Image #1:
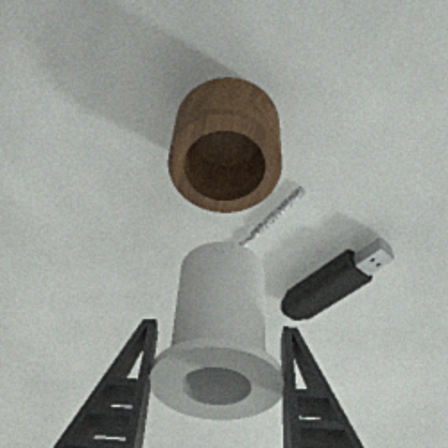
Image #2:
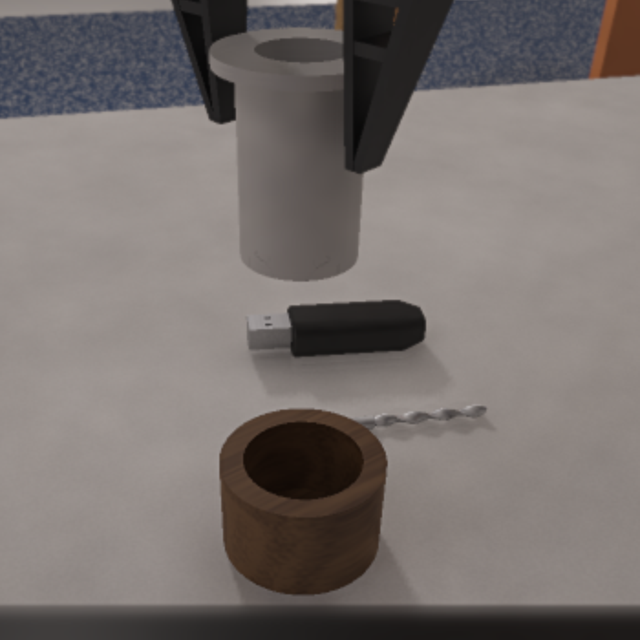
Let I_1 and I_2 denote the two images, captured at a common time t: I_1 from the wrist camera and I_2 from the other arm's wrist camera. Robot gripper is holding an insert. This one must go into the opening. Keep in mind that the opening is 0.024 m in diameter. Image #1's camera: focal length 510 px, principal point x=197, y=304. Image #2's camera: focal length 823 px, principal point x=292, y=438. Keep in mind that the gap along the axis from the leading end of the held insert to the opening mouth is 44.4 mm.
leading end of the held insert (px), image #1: x=222, y=272
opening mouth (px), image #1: x=224, y=167
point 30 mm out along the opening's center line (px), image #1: x=220, y=235
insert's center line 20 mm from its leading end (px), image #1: x=218, y=341
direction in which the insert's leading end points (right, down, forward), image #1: [0.07, -0.75, 0.65]
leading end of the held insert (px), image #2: x=299, y=253
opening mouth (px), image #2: x=303, y=458
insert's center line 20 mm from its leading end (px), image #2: x=301, y=130
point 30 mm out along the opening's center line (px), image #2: x=306, y=328
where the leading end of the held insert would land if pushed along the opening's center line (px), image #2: x=295, y=459
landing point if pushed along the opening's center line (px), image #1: x=228, y=164

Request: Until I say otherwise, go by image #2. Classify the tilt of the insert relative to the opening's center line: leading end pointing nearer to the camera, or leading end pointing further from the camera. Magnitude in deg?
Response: 0 deg

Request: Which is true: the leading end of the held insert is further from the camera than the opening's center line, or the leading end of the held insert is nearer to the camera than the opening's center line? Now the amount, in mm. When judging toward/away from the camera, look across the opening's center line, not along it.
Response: 0 mm

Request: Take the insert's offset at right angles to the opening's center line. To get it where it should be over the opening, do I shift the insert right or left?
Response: right

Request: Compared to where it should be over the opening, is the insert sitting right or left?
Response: left

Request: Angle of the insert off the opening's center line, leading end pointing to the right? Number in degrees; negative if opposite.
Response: 0
